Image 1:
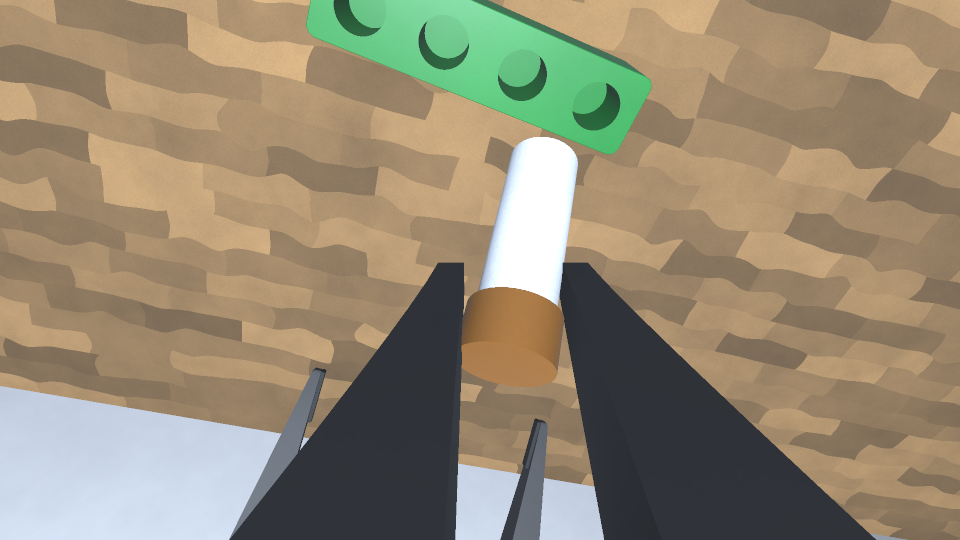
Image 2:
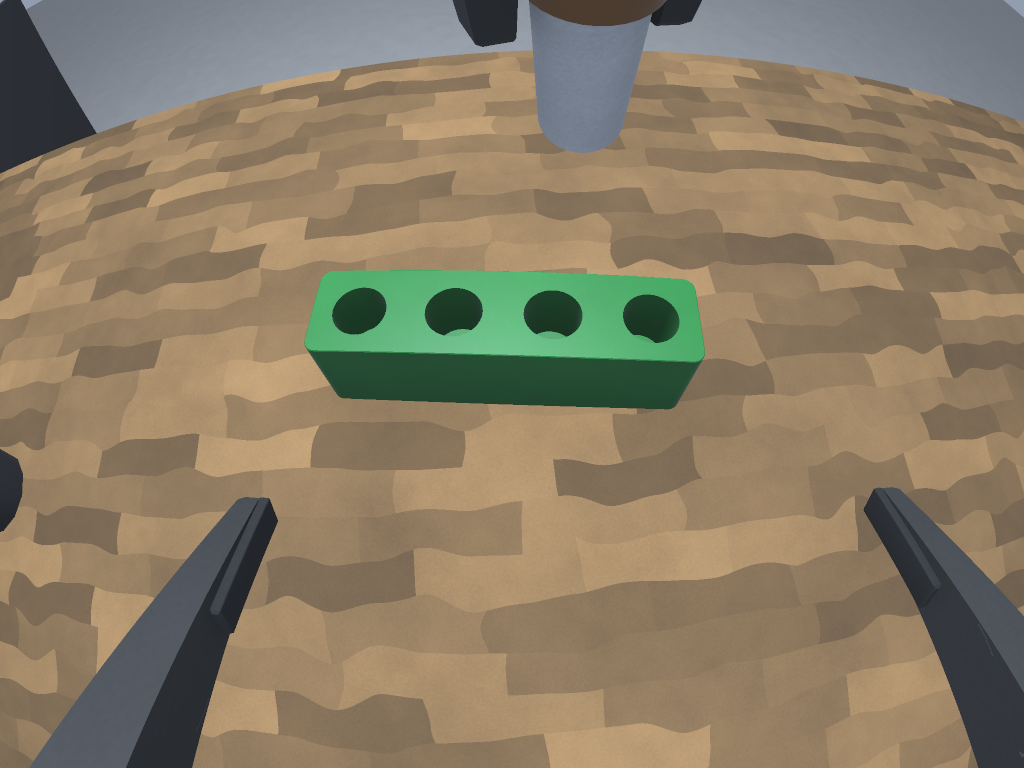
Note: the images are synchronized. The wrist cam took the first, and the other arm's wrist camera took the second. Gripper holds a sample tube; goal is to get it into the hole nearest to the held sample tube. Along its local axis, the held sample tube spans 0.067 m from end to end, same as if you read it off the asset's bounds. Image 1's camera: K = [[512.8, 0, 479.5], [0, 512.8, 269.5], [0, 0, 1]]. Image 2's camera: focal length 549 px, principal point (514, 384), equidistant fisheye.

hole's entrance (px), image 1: (522, 75)
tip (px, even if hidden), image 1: (544, 160)
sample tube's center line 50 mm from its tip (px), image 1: (516, 304)
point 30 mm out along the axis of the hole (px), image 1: (527, 91)
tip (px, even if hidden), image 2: (580, 116)
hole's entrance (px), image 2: (553, 313)
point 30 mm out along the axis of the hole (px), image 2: (557, 262)
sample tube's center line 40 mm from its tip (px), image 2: (589, 14)
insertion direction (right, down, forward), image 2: [0.01, 0.45, 0.89]
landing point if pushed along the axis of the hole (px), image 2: (560, 327)
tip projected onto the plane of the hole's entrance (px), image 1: (522, 90)

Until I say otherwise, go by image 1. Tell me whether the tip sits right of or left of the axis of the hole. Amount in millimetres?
0 mm

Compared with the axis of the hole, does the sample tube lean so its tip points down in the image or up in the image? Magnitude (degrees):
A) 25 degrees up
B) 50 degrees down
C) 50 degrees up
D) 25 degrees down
A

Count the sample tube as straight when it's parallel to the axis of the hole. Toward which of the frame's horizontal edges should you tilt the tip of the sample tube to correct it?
Toward the bottom edge

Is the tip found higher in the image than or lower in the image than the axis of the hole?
lower

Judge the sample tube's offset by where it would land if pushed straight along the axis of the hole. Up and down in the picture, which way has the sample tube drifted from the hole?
Down

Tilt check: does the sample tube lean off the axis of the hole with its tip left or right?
right

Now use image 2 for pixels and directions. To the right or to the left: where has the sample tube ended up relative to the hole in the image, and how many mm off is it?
To the right, 3 mm

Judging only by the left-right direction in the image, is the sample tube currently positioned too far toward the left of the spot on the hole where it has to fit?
No
